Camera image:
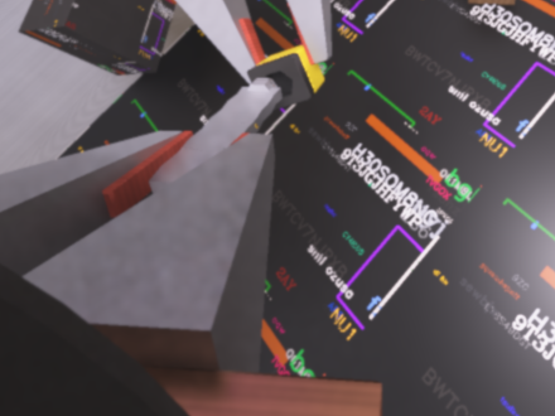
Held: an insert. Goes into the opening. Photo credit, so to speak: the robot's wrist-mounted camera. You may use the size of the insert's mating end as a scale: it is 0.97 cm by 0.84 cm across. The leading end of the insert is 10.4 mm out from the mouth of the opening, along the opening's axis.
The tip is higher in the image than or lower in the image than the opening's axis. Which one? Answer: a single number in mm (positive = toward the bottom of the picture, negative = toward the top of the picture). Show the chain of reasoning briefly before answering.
Tip at [267, 86], opening at [278, 85]
Gap along the axis ≈ 10.4 mm
Pushed straight in, it lands at [278, 77]
Its miss has a component of 7.4 px toward the top of the picture
Scale that way ≈ 2.45 px/mm
Offset = 7.4 / 2.45 = 3.0 mm
Answer: -3.0

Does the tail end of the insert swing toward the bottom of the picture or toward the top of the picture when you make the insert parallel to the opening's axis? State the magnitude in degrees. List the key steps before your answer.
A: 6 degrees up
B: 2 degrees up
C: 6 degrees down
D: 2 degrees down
Tip at [267, 86]
30 mm back along its center line: [230, 128]
If it were straight, that would be at [227, 119]
The difference has a component of 9.5 px toward the bottom of the picture
At about 3.25 px/mm, that's 9.5 / 3.25 = 2.9 mm
Its tail end leans asin(2.9 / 30) = 6° that way, so its tip points toward the top of the picture
Answer: A

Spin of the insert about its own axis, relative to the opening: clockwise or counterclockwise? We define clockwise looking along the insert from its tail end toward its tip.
clockwise

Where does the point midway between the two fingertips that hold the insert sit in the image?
[219, 142]

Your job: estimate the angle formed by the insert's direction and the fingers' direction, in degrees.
6 degrees

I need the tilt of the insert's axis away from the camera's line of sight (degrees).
32 degrees

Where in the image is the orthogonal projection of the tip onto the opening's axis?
[268, 94]
